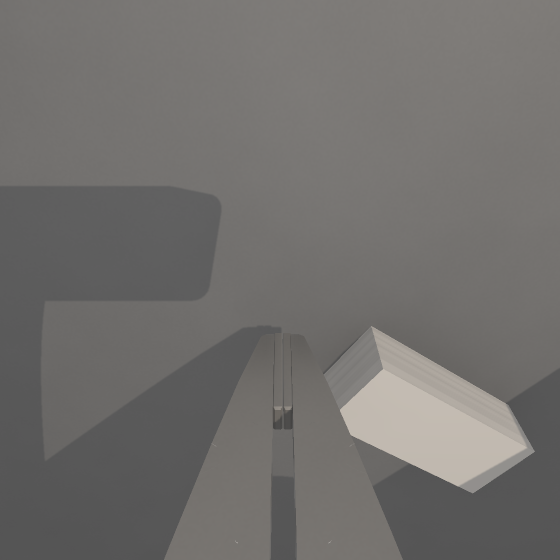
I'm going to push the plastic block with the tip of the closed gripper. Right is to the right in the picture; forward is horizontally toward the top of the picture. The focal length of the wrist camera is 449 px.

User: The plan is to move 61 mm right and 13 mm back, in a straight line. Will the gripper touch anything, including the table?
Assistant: Yes.
